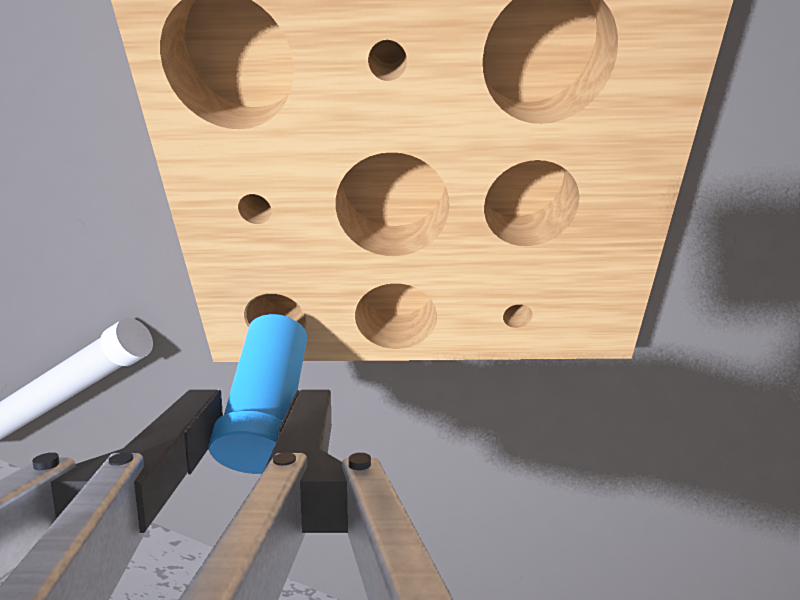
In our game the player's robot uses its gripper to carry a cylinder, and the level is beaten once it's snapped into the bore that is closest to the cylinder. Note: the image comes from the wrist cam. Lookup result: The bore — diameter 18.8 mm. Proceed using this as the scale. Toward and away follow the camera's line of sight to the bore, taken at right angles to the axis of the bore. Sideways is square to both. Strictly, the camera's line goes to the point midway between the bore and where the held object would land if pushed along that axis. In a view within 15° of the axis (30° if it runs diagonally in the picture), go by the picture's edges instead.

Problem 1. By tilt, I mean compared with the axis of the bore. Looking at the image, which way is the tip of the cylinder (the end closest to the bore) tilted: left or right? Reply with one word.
left

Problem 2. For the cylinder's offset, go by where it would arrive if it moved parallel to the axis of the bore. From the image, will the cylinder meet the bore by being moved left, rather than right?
Yes

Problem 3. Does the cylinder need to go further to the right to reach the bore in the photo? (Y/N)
N

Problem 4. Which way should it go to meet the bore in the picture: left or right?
Left

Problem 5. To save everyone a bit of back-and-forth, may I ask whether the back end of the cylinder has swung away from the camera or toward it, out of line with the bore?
Away

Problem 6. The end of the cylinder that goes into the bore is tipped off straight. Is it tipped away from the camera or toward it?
toward
